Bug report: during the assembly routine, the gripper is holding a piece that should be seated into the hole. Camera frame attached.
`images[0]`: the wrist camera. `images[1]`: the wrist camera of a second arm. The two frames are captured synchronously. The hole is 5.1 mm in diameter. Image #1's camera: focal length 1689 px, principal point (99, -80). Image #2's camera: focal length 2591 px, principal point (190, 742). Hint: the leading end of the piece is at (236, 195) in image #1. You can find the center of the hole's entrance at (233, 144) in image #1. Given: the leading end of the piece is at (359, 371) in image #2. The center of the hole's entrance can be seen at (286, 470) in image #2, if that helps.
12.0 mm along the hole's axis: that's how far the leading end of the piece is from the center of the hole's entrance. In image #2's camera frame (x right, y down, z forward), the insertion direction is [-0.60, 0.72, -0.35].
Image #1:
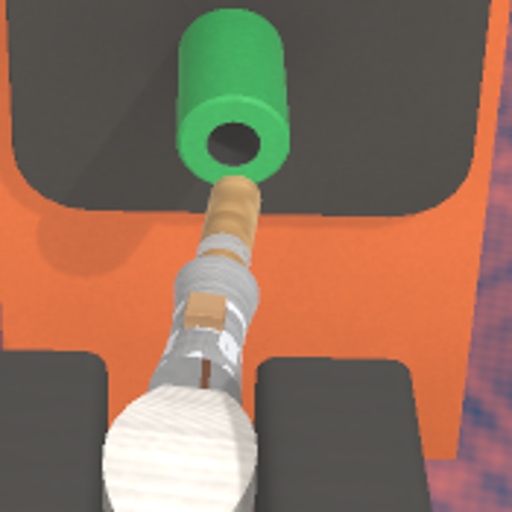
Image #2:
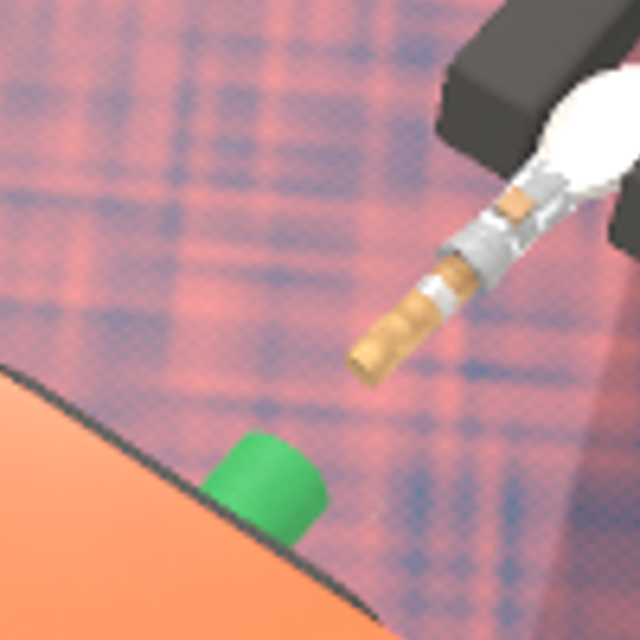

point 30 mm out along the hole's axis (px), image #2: (457, 269)
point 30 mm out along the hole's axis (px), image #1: (240, 366)
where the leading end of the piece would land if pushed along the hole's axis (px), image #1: (233, 117)
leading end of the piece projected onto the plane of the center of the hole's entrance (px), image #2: (288, 454)
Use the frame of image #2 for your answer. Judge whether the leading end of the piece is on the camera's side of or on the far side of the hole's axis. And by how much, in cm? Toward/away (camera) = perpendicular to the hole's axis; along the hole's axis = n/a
0.30 cm to the camera's side
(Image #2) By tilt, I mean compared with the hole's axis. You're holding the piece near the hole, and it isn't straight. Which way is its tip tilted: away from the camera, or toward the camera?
away
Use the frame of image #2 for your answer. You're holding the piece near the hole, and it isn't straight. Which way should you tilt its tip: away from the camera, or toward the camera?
toward
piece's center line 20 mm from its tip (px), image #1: (208, 328)
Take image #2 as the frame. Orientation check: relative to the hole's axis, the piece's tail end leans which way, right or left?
right
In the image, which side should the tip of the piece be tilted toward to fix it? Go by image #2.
Right
